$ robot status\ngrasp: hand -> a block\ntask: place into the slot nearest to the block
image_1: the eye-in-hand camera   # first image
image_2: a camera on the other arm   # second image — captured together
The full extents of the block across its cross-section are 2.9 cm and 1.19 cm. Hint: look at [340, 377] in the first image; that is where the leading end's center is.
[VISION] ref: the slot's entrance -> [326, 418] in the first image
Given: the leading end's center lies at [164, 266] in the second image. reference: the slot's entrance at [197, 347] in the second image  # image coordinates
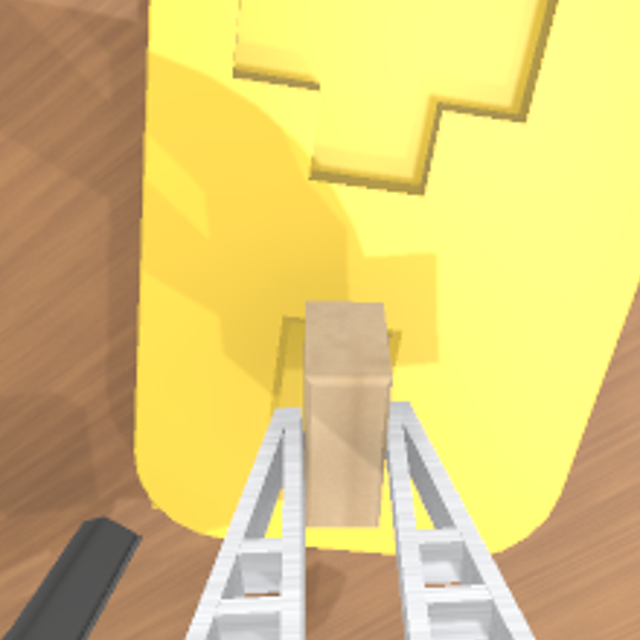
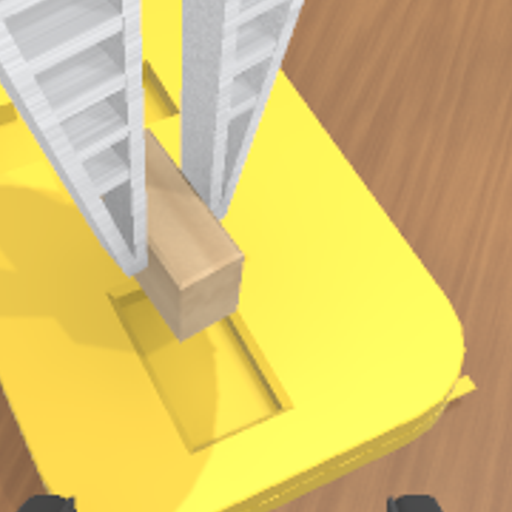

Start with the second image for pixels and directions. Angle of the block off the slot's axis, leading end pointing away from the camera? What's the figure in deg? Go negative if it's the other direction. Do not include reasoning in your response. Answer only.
6
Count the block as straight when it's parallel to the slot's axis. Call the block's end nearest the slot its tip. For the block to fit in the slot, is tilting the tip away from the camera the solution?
No
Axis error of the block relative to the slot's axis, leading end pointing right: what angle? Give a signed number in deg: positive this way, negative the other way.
-2
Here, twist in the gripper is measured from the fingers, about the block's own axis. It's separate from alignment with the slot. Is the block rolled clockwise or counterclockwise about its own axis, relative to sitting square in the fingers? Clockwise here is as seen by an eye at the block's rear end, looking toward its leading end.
Clockwise
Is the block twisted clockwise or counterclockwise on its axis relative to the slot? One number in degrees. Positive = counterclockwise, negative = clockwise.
7
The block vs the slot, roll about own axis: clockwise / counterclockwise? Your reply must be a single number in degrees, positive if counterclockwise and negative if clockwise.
7
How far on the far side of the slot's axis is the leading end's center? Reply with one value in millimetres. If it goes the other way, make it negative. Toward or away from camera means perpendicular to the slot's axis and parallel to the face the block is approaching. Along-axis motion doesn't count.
12
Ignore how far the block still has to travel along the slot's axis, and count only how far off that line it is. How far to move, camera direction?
12 mm toward the camera.
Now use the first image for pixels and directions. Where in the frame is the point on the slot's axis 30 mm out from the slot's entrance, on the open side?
[334, 522]
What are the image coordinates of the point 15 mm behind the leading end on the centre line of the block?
[344, 436]
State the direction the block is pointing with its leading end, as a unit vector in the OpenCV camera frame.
[-0.03, -0.68, 0.73]
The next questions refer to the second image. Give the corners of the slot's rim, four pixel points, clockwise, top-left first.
[115, 293], [199, 261], [283, 404], [194, 444]
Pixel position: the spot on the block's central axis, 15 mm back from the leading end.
[164, 222]
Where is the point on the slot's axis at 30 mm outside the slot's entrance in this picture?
[192, 247]
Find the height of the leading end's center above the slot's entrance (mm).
8
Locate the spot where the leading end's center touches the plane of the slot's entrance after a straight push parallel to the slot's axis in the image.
[167, 293]
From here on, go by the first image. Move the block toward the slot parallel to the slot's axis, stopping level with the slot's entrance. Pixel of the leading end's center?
[338, 353]
